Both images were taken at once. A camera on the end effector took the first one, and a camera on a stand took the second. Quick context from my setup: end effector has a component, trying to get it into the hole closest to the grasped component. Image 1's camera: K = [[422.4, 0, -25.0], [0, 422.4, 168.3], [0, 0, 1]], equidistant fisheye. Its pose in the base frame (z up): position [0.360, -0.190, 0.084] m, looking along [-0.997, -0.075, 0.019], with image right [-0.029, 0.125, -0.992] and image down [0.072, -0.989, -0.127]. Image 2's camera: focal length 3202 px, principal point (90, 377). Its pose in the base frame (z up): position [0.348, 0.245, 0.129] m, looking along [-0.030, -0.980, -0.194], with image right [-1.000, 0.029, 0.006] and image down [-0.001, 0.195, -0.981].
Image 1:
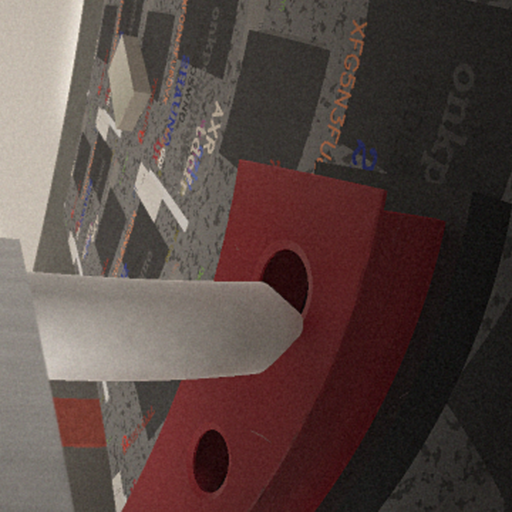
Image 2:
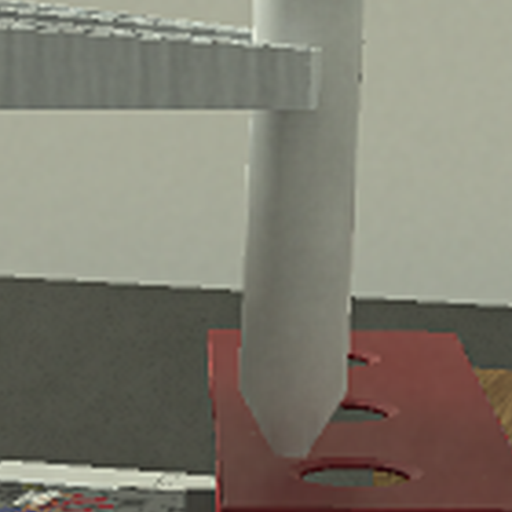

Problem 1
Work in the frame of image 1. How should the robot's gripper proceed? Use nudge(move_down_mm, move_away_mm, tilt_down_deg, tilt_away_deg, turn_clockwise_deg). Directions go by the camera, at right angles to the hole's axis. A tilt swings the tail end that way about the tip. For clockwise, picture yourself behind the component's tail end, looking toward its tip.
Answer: nudge(-6.7, 7.3, -1, -2, 0)
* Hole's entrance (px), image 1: (278, 289)
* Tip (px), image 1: (294, 325)
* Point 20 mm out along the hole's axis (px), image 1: (197, 287)
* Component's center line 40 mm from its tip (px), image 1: (87, 328)
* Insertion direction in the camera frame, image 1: [0.99, 0.13, -0.02]
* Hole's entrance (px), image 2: (354, 471)
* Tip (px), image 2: (289, 453)
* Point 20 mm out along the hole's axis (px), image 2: (357, 337)
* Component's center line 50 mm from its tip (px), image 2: (304, 114)
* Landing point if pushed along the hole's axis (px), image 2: (289, 465)
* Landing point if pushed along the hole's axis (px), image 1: (301, 324)
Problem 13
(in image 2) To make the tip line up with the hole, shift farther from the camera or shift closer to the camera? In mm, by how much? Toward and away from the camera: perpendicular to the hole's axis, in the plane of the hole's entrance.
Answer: Closer, 3 mm
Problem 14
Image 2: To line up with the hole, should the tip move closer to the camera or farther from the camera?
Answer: Closer
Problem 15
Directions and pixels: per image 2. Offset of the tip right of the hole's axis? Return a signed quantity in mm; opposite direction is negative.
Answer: -10
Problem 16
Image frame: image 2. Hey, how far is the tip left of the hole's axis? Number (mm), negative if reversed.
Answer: +10
